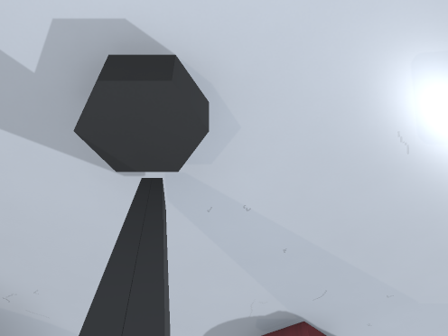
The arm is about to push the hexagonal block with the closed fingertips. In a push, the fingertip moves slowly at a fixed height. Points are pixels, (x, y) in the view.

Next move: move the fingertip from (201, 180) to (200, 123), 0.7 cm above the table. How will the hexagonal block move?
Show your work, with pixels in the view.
In the view, it goes mostly up.
The center of mass is at (144, 115).
The push's line passes right of the center of mass.
Pushing up, right of the center of mass, turns it counterclockwise.
Answer: It slides, and turns counterclockwise by about 20° (seen from above).
